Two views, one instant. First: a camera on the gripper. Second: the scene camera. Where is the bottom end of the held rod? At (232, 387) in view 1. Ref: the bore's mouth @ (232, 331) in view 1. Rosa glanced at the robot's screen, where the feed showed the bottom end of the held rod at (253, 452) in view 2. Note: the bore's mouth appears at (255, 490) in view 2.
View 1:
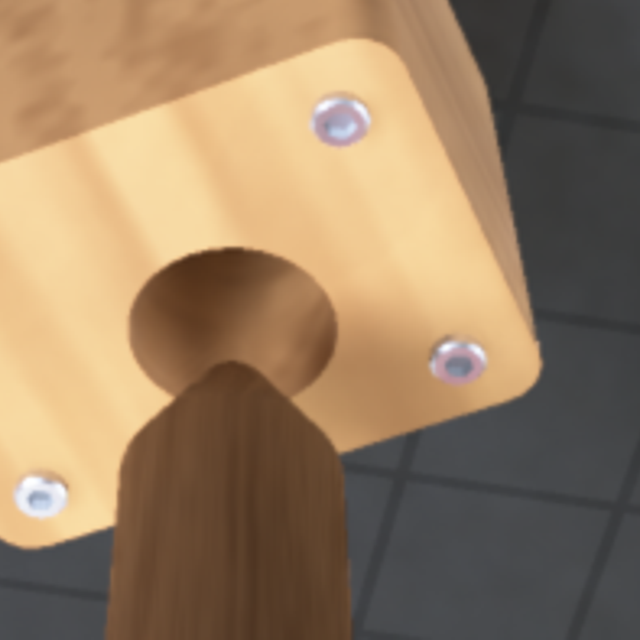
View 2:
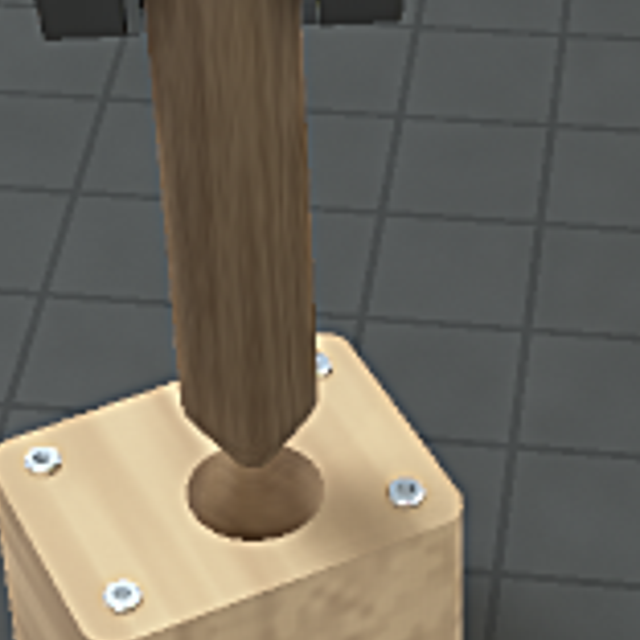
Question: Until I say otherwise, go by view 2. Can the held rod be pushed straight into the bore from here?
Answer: Yes. It's lined up and straight, so push it straight in.
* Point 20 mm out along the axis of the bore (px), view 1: (231, 542)
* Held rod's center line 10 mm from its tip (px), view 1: (231, 494)
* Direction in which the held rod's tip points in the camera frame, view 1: [0.03, -0.46, 0.89]
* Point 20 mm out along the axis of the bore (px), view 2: (247, 357)
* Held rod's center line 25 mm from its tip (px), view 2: (241, 280)
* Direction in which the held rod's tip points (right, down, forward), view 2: [0.08, 0.75, 0.66]
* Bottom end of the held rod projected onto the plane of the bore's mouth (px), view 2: (255, 490)
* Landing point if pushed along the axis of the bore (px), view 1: (232, 331)
